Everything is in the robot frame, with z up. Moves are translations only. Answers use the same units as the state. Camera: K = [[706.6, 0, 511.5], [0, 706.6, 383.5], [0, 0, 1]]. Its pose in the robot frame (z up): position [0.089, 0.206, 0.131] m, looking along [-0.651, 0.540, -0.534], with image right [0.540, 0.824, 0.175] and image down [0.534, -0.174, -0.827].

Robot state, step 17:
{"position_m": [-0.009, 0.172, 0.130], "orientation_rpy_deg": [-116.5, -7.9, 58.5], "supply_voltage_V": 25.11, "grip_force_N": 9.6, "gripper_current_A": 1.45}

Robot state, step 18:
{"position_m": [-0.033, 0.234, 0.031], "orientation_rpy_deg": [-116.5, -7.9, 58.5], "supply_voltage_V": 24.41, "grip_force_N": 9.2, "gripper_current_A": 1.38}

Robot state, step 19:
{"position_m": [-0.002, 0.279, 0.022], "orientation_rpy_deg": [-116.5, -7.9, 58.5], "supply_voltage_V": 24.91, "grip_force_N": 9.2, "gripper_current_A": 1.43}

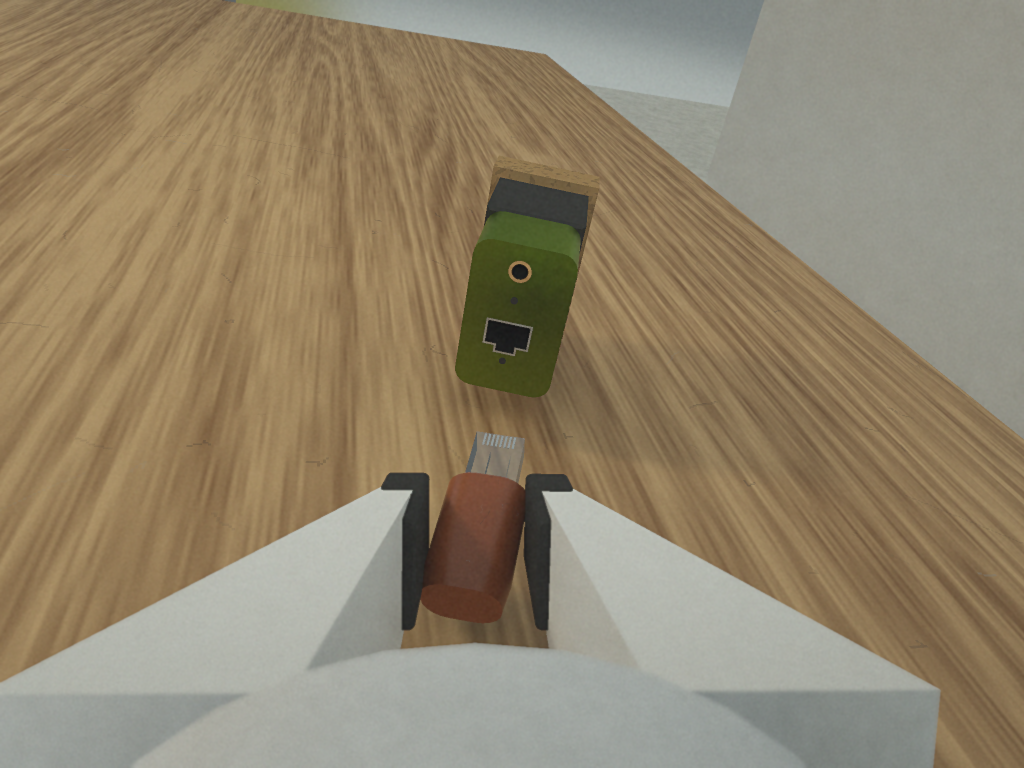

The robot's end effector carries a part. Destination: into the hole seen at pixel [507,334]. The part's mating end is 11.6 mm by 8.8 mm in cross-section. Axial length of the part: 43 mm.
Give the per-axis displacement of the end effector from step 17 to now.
[0.007, 0.107, -0.108]

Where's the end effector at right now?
[-0.002, 0.279, 0.022]
